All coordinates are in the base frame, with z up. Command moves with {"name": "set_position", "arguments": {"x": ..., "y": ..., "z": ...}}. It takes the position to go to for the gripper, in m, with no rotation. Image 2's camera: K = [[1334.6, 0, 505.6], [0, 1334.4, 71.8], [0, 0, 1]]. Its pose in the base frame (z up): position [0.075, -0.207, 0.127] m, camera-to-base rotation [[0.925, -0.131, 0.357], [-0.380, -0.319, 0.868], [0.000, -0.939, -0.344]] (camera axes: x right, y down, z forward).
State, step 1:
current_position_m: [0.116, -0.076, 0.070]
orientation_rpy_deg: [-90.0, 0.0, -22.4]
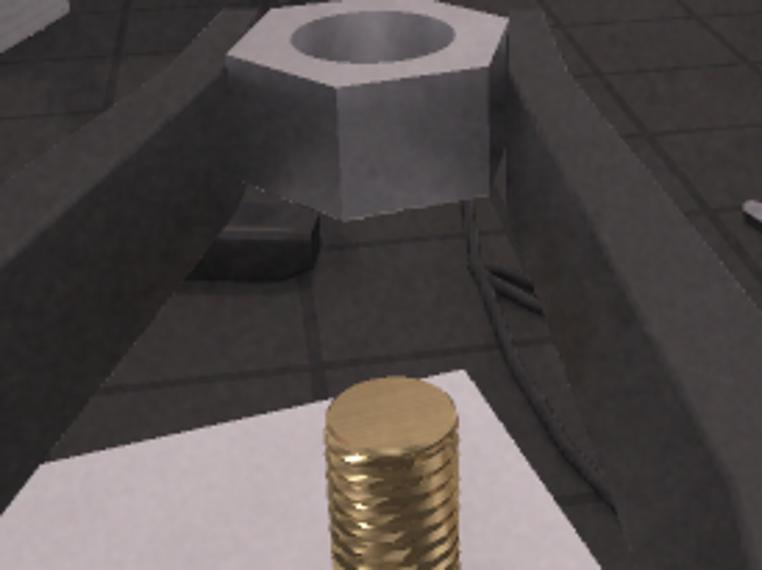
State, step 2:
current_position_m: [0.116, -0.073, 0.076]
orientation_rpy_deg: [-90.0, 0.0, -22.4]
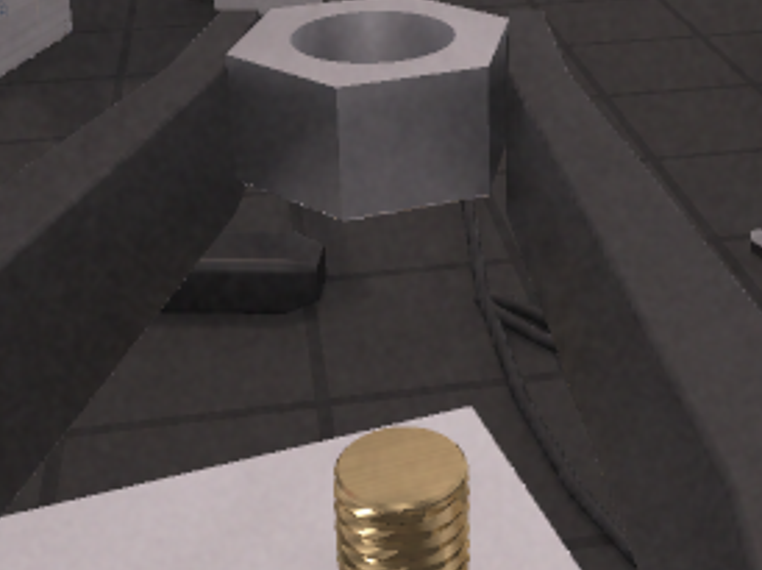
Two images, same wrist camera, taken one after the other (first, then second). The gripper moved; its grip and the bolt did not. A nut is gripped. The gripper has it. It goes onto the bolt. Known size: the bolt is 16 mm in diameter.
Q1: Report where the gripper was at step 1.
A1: [0.116, -0.076, 0.070]
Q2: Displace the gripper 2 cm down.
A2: {"name": "set_position", "arguments": {"x": 0.116, "y": -0.073, "z": 0.056}}
